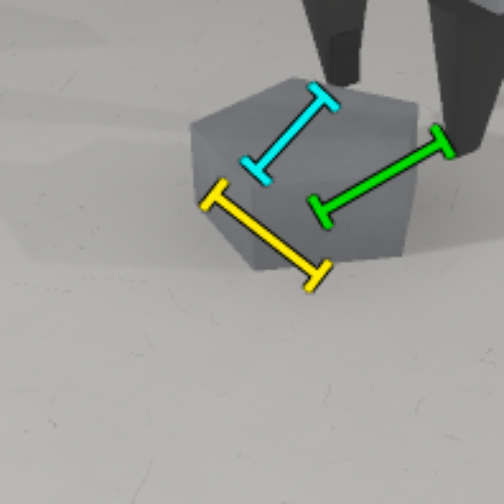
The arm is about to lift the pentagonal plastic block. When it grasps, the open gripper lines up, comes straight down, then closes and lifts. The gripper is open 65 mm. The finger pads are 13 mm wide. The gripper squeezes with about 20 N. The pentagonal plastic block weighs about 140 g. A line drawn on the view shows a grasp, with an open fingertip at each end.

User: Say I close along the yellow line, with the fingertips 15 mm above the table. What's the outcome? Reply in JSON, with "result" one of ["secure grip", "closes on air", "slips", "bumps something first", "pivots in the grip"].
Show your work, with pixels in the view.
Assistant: Open fingertips: (214, 194) and (318, 276)
Way in: a finger hits the pentagonal plastic block at (225, 145).
Answer: {"result": "bumps something first"}
